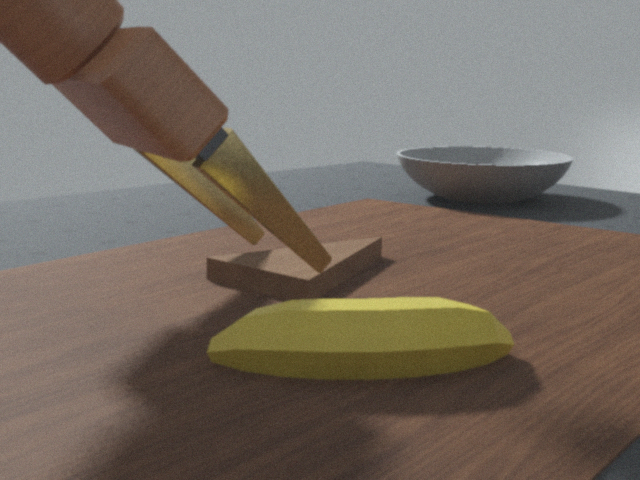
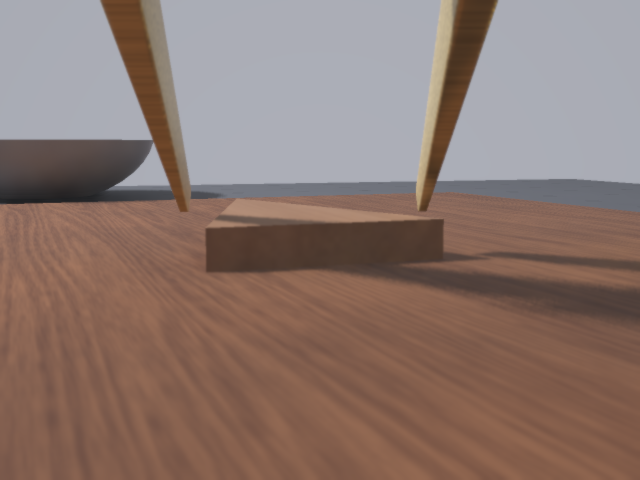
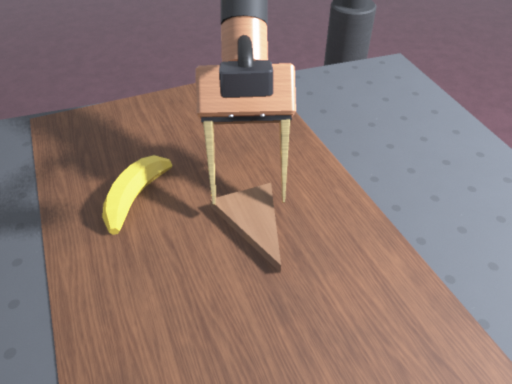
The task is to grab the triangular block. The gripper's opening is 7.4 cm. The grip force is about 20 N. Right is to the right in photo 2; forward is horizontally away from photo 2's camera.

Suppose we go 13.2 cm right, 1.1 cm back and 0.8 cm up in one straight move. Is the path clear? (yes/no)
no
